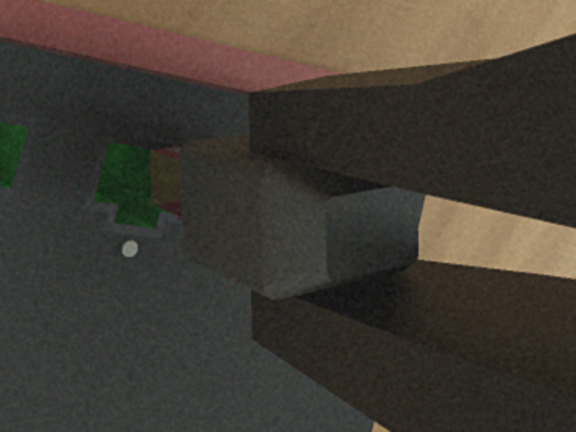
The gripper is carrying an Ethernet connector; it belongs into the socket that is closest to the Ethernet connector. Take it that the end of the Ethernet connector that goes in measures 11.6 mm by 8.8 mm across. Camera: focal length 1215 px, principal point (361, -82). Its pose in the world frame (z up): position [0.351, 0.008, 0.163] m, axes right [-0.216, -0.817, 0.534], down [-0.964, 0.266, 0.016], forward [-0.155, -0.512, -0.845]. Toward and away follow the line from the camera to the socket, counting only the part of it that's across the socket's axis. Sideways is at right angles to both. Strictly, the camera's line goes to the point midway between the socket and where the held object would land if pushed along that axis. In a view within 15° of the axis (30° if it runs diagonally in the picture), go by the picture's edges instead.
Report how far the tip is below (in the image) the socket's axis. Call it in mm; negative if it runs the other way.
-3.3
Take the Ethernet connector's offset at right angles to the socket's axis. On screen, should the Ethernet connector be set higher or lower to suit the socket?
lower
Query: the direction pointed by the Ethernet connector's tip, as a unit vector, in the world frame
[-0.03, 0.04, -1.00]
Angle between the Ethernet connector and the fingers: 20°
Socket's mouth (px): (146, 179)
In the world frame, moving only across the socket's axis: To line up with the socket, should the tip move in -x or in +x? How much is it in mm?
+x, 0.2 mm
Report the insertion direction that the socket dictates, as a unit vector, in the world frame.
[0.00, 0.00, -1.00]
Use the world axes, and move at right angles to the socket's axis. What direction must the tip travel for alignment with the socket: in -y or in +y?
+y
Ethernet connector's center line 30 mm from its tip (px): (320, 213)
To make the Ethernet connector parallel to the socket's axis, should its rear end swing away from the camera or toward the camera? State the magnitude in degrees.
Toward, 1°
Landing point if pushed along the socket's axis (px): (182, 166)
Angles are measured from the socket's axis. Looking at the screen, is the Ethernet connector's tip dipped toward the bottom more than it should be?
Yes
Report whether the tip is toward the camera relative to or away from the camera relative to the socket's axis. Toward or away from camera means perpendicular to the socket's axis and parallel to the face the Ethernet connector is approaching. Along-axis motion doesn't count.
Away
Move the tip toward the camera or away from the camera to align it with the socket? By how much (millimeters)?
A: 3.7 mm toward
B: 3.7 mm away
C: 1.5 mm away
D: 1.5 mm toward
A
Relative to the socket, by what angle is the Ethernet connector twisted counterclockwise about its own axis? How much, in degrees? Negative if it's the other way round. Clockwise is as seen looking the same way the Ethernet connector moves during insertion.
17
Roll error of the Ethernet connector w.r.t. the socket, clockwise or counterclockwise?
Counterclockwise
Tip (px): (192, 170)
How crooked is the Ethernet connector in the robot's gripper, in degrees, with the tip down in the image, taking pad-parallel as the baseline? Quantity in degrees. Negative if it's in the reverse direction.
2
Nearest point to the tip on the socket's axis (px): (156, 184)
